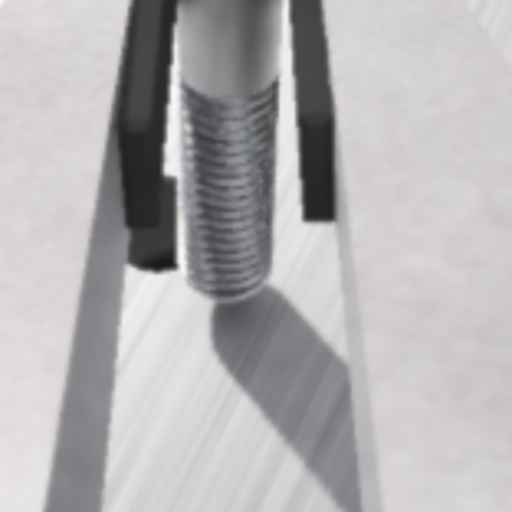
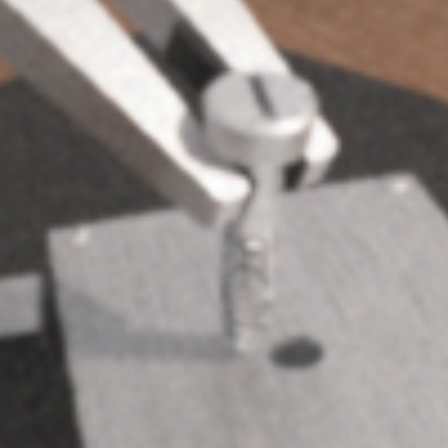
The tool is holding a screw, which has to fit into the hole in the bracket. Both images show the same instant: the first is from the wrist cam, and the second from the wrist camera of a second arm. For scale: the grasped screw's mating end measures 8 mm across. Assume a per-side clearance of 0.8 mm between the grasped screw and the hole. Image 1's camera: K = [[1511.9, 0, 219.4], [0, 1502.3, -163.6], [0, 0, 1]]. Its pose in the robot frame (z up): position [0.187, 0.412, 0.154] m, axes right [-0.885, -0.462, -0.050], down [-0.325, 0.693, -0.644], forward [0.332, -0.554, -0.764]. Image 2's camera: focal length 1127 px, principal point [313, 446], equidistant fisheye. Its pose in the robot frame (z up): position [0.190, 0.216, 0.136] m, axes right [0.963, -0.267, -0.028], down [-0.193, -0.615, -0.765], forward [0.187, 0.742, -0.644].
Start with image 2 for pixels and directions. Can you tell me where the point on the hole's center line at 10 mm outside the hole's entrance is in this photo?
[293, 301]
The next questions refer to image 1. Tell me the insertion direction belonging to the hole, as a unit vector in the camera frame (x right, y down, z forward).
[0.05, 0.64, 0.76]
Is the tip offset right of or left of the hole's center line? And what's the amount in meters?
Right, 0.0051 m
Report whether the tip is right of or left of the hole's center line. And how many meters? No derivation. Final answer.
Right, 0.0051 m
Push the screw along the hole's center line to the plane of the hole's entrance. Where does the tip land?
[228, 286]
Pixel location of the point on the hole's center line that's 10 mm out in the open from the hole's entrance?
[150, 170]
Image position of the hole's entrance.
[159, 222]
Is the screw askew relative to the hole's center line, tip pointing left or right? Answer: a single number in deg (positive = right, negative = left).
-5
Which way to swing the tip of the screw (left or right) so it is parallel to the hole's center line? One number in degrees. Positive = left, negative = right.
-5
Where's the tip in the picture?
[225, 266]
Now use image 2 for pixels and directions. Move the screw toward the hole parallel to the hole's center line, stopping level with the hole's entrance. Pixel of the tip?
[244, 352]
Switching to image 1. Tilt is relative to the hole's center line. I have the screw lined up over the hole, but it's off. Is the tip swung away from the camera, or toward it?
Toward the camera.
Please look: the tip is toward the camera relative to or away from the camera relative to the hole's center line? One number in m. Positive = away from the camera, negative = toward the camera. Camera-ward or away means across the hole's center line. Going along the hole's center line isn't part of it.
-0.0069
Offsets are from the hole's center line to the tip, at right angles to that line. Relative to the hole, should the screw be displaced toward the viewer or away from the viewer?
Away from the viewer
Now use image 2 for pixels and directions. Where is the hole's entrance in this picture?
[296, 352]
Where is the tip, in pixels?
[242, 332]
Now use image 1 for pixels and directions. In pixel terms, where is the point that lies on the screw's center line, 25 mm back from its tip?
[229, 52]
